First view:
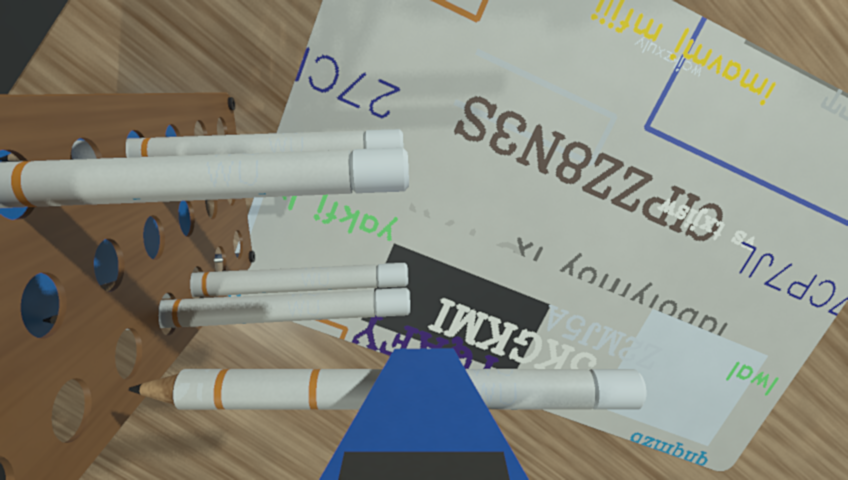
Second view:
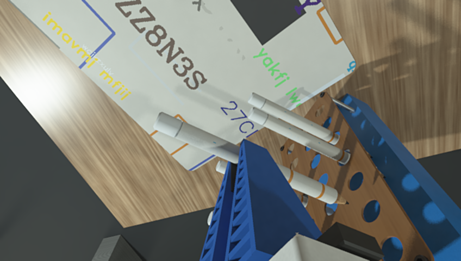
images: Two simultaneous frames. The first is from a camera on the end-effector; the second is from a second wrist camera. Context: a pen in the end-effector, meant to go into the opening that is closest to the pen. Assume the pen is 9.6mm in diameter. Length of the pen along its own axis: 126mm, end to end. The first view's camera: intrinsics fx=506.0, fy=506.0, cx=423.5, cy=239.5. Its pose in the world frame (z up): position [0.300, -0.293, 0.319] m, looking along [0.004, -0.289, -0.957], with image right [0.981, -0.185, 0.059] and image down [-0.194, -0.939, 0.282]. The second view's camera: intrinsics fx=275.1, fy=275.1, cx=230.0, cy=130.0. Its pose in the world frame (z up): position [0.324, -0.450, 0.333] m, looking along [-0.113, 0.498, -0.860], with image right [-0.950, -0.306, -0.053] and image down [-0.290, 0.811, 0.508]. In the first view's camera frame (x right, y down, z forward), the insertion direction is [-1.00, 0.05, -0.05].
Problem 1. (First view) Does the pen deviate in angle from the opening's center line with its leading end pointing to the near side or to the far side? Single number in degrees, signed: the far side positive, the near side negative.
2
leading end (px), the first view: (129, 389)
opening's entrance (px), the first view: (72, 409)
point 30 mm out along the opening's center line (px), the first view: (198, 402)
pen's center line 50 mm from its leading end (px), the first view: (331, 389)
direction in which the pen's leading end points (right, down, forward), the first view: [-1.00, 0.00, 0.00]
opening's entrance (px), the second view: (370, 210)
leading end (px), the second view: (348, 203)
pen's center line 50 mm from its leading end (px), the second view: (281, 174)
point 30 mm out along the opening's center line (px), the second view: (330, 192)
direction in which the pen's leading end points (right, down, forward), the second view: [0.88, 0.40, 0.25]
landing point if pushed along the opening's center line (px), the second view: (365, 211)
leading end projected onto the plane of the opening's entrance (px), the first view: (75, 392)
